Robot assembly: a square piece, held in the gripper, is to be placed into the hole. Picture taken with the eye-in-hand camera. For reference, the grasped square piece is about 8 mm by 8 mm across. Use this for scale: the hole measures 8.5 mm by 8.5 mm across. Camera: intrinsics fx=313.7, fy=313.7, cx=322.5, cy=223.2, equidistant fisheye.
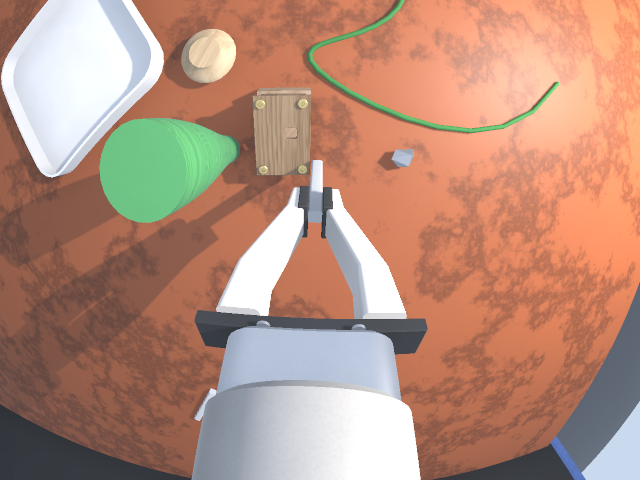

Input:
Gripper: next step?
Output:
Tilt the square piece's back end 2 deg right and 4 deg closer to the camera, pivoting on its tip. Move the square piece 19.7 mm left and 23.4 mm closer to the camera. Then push it straight in.
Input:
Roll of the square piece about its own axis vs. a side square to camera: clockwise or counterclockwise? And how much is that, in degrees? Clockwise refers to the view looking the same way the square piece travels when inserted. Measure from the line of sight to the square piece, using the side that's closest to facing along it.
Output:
0 deg
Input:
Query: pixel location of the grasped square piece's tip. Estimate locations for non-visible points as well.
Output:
[317, 164]
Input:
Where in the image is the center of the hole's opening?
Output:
[290, 133]
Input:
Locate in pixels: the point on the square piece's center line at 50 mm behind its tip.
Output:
[315, 201]
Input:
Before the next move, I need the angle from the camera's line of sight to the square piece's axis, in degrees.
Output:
26 deg
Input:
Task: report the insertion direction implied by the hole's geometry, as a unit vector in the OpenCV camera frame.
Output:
[-0.04, -0.55, 0.84]
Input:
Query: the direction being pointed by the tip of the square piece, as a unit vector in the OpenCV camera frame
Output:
[0.00, -0.60, 0.80]
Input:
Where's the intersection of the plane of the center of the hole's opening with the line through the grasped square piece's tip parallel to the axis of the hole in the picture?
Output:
[317, 164]
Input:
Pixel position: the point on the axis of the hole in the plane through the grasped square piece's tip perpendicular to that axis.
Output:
[290, 133]
